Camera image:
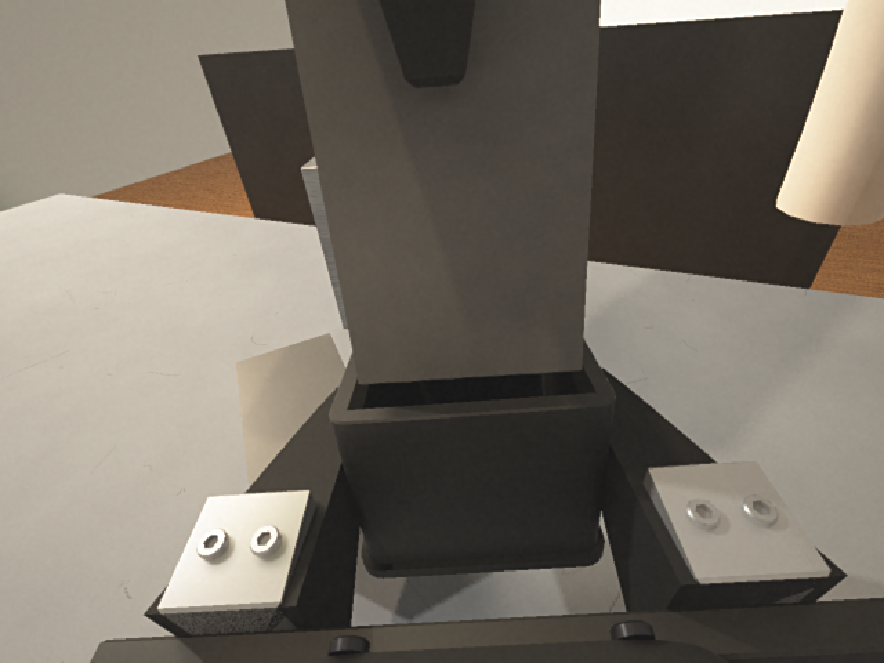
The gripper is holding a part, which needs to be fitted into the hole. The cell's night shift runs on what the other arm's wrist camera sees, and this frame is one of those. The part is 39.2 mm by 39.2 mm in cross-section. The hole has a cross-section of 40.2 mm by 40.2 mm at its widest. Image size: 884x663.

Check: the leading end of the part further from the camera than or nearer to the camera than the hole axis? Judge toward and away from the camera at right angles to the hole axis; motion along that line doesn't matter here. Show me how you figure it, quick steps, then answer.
Leading end at [466, 333], hole at [465, 339]
Gap along the axis ≈ 2.0 mm
Pushed straight in, it lands at [467, 341]
Its miss has a component of 2.2 px nearer to the camera
Scale that way ≈ 2.26 px/mm
Offset = 2.2 / 2.26 = 1.0 mm
Final answer: nearer
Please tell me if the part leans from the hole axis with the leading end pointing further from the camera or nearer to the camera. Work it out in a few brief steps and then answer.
If it were straight, the part would be seen about 61° from end-on
It's seen about 66° from end-on
Its rear end leans 66 - 61 = 5° further from the camera, so its leading end points nearer to the camera
Final answer: nearer
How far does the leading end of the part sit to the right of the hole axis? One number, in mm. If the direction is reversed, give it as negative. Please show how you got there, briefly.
Leading end at [466, 333], hole at [465, 339]
Gap along the axis ≈ 2.0 mm
Pushed straight in, it lands at [467, 341]
Its miss has a component of 1.3 px to the right
Scale that way ≈ 4.5 px/mm
Offset = 1.3 / 4.5 = 0.3 mm
Final answer: 0.3
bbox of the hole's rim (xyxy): [359, 295, 581, 402]
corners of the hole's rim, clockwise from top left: [387, 307], [538, 295], [581, 386], [359, 402]
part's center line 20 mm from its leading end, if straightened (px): [459, 244]
